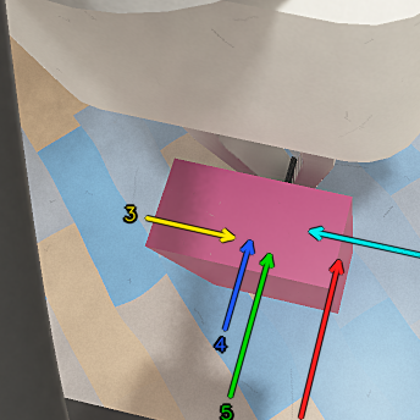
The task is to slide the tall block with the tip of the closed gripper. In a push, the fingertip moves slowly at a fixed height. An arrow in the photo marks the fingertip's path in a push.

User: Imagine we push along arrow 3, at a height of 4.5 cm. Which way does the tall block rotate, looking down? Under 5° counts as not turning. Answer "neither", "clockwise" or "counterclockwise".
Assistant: neither
